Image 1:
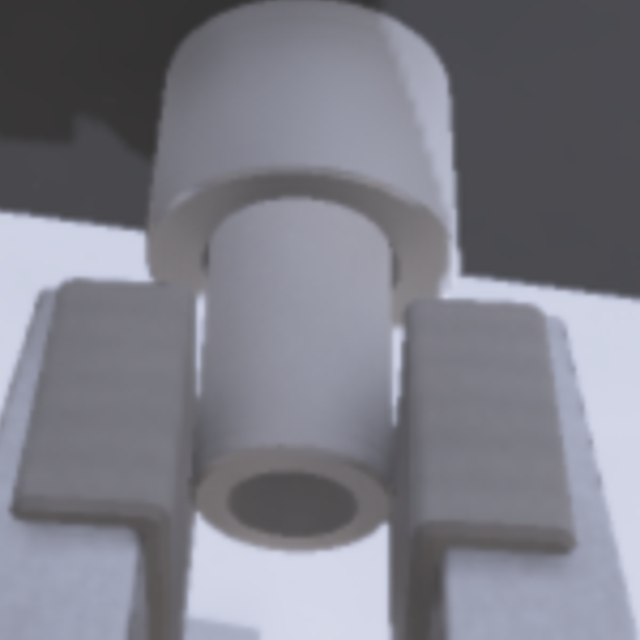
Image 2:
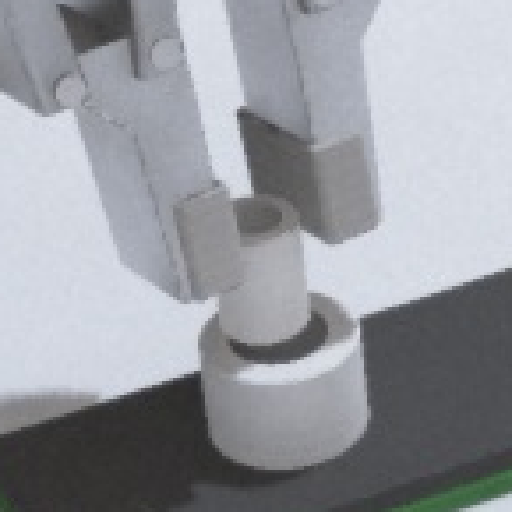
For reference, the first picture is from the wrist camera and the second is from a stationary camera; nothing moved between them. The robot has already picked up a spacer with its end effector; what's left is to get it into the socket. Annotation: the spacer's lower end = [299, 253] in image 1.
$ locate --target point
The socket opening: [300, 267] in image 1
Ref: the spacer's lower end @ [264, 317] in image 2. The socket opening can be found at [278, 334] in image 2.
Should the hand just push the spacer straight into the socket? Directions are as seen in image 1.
Not yet. Shift the spacer 4 mm away from the camera. Then guide it straight in.
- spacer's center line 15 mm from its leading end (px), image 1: [293, 459]
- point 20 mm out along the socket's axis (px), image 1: [289, 547]
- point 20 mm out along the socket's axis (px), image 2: [264, 223]
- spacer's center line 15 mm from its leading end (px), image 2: [255, 234]
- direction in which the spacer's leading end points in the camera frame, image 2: [0.11, 0.81, 0.58]
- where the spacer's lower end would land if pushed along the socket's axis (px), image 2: [265, 323]
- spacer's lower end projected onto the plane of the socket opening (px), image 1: [300, 239]
